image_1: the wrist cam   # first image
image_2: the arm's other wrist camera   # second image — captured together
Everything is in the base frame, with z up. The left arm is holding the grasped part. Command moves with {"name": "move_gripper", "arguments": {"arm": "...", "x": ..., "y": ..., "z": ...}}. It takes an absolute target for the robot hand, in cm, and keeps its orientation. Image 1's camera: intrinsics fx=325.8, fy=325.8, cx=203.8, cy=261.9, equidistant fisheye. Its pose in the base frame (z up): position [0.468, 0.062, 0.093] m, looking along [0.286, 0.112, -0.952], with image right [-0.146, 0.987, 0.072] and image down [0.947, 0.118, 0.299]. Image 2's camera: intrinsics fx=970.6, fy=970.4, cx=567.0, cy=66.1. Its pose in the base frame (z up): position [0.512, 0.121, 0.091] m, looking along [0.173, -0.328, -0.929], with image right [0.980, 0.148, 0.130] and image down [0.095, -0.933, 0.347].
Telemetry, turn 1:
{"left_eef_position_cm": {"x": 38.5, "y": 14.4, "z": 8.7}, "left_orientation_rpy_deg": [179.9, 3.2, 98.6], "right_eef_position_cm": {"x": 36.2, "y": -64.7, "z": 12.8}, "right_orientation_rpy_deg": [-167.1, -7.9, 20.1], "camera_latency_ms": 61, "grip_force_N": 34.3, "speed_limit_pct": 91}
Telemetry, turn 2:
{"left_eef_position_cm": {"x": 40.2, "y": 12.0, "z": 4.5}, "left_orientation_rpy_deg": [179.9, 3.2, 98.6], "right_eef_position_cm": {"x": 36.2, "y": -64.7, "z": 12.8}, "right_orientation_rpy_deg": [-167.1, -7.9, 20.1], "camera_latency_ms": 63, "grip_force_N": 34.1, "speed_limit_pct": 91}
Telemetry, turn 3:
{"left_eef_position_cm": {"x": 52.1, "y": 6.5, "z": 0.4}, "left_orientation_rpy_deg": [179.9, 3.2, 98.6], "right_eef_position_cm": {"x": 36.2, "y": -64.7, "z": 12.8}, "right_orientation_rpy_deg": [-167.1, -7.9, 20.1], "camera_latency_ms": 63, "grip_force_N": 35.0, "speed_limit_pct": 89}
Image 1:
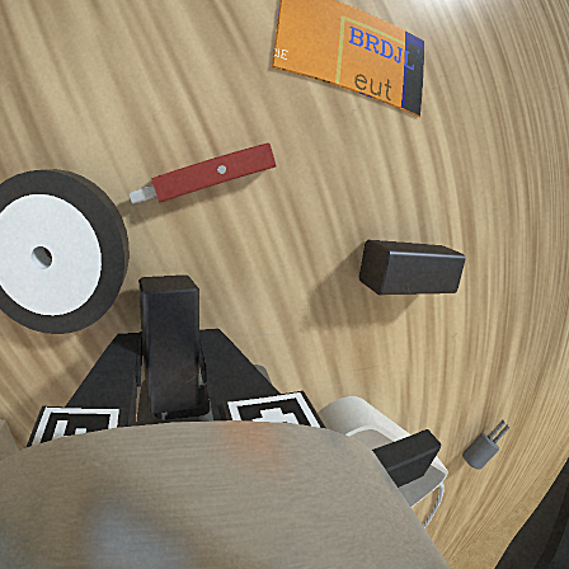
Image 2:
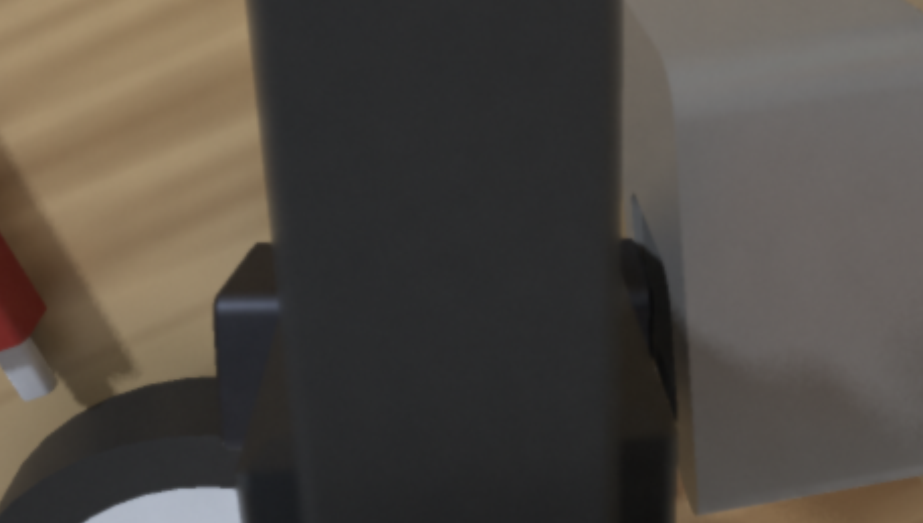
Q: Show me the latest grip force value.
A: 35.0 N
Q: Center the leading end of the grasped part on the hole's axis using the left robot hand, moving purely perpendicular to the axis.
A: {"name": "move_gripper", "arguments": {"arm": "left", "x": 52.0, "y": 6.8, "z": 0.4}}
